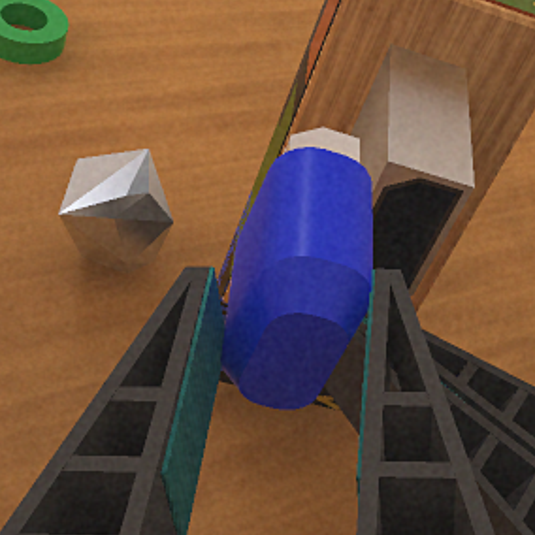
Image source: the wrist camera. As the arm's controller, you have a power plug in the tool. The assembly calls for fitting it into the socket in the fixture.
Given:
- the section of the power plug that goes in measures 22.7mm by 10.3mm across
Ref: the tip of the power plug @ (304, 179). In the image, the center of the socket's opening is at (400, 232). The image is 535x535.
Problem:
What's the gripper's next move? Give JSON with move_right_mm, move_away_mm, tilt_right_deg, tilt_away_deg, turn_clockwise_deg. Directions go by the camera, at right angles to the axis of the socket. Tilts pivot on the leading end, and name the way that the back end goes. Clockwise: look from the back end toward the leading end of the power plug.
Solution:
{"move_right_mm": 16.5, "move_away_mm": 10.7, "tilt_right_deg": -2, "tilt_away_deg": 0, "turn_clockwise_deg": -2}
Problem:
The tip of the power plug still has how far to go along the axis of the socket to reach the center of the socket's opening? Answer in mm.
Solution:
0 mm
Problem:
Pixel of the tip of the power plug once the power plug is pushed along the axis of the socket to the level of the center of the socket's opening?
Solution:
(305, 178)
